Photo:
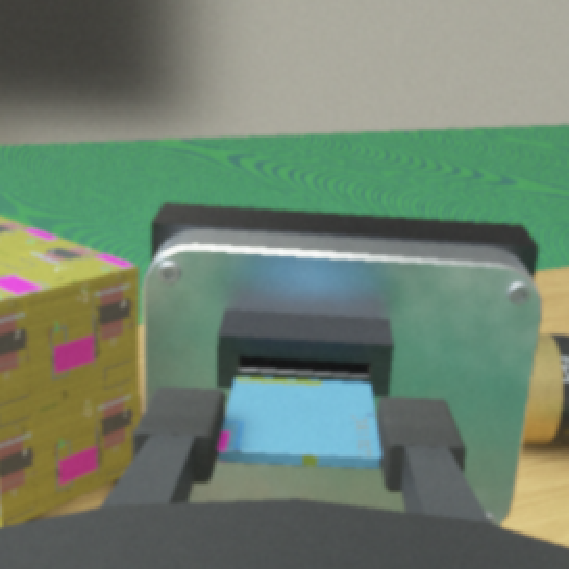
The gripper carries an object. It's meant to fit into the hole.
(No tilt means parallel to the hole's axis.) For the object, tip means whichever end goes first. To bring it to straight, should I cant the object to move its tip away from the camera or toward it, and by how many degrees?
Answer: Tip toward the camera, 5°
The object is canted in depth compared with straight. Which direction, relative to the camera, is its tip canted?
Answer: Away from the camera
